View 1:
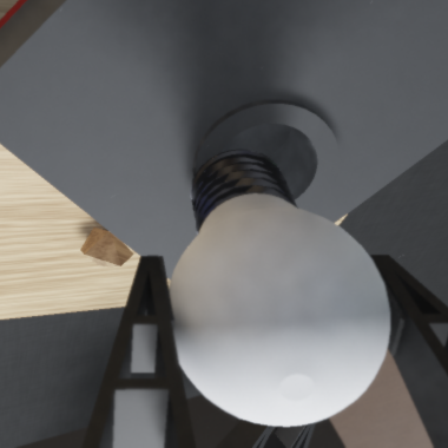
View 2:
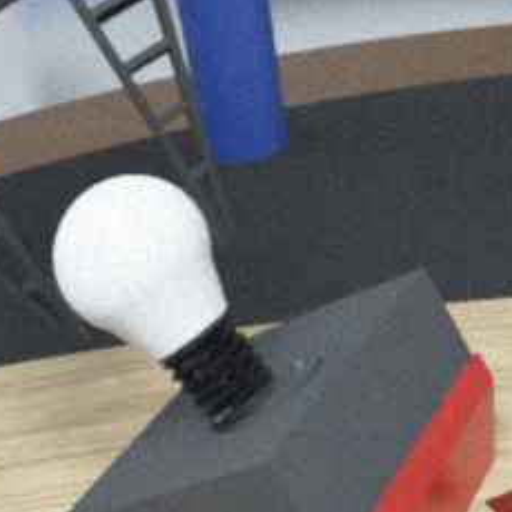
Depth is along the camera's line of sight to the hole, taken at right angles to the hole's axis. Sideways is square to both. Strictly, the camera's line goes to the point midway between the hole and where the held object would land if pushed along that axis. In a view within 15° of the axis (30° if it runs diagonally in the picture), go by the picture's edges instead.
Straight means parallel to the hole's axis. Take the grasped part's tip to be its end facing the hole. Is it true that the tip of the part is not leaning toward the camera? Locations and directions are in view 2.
No
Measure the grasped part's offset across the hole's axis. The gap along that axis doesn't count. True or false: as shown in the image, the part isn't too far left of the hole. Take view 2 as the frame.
False
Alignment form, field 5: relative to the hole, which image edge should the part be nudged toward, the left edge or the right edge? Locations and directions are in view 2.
Right edge
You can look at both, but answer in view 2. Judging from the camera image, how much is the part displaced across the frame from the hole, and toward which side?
7.6 mm toward the left
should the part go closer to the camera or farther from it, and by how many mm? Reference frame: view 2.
farther from the camera, 5.7 mm
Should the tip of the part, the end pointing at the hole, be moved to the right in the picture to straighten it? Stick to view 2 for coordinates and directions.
No
